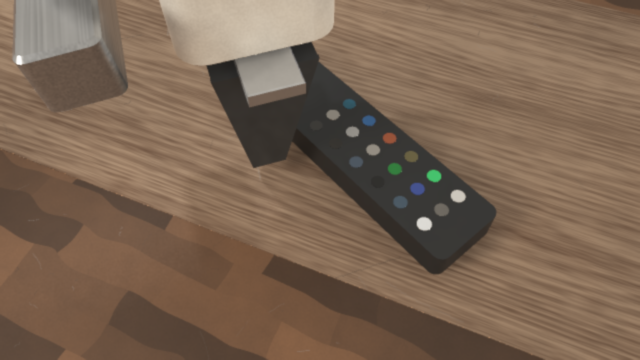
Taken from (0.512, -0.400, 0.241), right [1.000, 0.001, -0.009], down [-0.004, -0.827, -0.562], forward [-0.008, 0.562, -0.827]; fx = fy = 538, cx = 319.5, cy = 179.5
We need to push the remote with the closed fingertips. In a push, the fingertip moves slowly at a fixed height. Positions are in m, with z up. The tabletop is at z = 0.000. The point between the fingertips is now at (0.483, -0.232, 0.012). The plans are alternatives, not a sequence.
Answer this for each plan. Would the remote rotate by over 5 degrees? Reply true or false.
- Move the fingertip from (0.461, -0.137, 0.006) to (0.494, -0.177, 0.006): false
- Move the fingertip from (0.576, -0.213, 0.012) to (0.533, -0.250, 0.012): true
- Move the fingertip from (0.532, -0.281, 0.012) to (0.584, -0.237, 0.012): true
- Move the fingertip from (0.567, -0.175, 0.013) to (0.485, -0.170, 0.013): true
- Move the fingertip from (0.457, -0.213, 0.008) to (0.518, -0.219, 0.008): true
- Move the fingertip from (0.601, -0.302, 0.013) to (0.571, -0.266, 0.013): false
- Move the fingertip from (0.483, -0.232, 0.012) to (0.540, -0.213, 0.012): true
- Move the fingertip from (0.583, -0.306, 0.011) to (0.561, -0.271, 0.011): false
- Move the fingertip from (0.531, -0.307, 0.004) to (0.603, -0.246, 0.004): true
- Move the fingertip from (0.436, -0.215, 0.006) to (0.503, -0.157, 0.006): true
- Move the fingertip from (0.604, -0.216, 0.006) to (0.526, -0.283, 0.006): true
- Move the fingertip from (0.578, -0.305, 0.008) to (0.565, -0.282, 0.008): false
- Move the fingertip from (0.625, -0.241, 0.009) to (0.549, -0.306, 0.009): true
